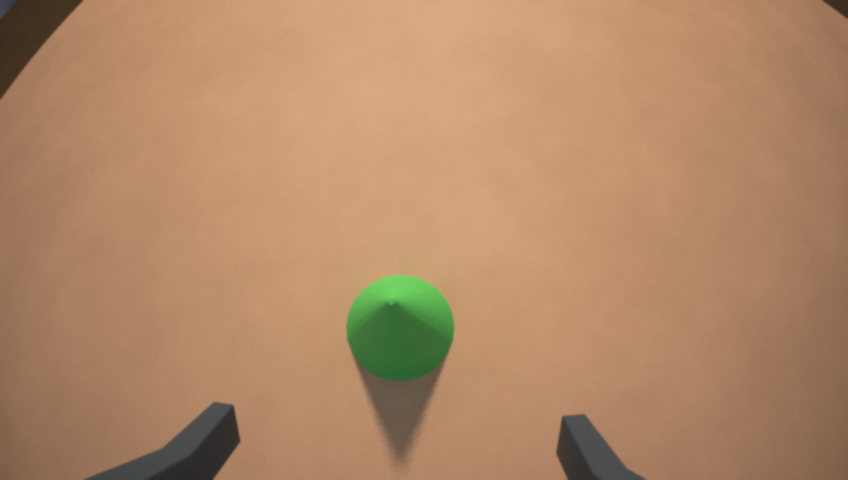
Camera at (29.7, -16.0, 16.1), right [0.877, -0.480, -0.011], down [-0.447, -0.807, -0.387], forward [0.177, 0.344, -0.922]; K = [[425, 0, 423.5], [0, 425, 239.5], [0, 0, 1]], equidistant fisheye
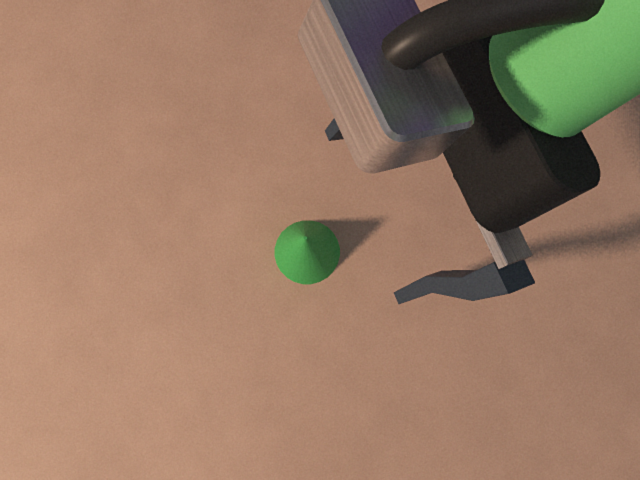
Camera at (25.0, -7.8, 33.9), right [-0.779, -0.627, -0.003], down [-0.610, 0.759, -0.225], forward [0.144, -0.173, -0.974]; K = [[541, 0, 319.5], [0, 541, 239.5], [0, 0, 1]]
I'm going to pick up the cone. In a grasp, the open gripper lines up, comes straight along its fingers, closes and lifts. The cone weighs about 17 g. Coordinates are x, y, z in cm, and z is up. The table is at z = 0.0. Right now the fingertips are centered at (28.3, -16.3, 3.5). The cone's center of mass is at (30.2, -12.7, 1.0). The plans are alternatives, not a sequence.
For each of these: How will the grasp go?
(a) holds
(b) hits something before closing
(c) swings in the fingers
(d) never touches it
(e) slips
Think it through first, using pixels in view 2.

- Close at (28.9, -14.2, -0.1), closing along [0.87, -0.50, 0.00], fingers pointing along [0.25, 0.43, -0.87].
Open fingertips: (310, 180) and (366, 317)
Their height above the table: -0.1 cm
Way in: a finger hits the table at (321, 174).
Answer: b

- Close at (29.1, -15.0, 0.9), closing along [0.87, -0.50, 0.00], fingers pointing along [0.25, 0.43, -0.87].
Open fingertips: (315, 164) and (373, 304)
Their height above the table: 0.9 cm
Way in: clear.
Between the pads: nothing. They close 0.5 cm short of it.
Answer: d
